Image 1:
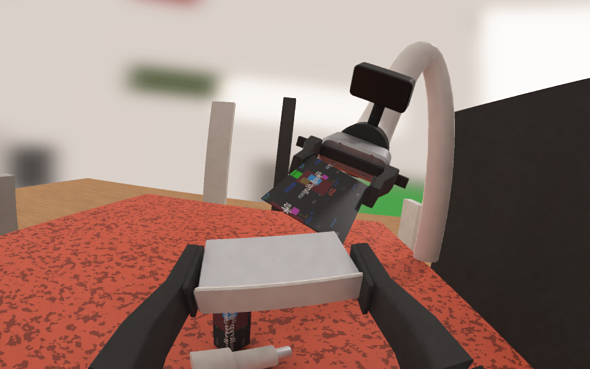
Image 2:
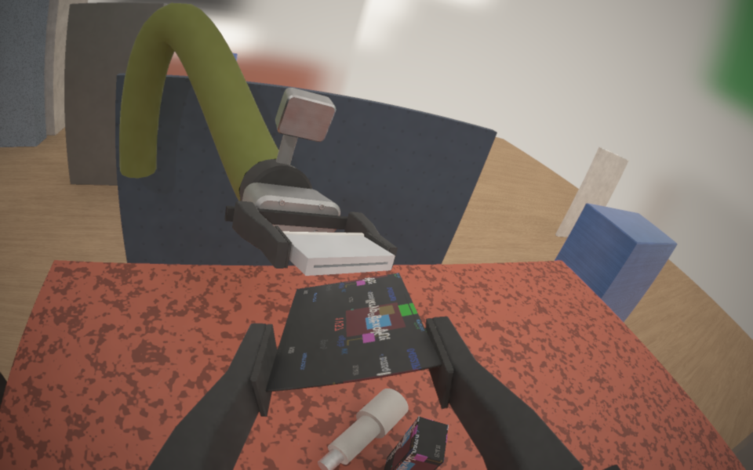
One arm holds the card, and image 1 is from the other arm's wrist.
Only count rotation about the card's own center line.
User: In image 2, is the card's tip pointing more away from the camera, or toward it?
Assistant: away

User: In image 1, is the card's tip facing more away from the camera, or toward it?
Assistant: toward

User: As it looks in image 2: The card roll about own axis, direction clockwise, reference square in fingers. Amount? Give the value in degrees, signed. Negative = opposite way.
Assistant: -8
